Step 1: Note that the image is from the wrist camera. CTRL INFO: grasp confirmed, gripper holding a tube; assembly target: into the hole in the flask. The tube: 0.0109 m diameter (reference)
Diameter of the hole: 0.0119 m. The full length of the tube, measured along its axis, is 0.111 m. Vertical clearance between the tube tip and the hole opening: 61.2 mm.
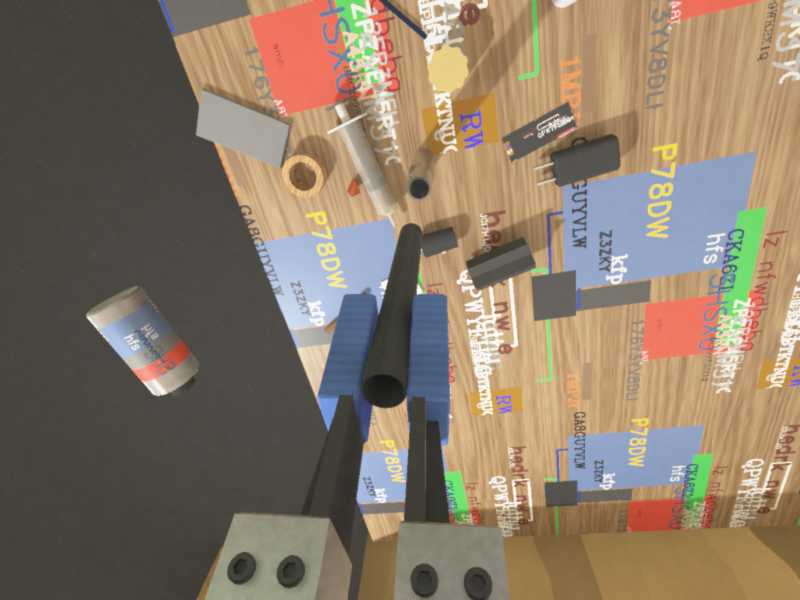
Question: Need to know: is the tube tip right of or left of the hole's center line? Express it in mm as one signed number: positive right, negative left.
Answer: -1

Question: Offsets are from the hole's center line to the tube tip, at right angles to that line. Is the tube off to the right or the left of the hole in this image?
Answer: The left

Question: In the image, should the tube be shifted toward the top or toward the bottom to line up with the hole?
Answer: Toward the top

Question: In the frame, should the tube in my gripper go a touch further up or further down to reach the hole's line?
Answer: up
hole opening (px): (419, 189)
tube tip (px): (411, 234)
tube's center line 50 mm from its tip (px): (403, 278)
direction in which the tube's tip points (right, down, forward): [0.08, -0.47, 0.88]
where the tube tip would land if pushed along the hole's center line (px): (416, 201)
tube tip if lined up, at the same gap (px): (413, 218)
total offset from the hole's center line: 8 mm
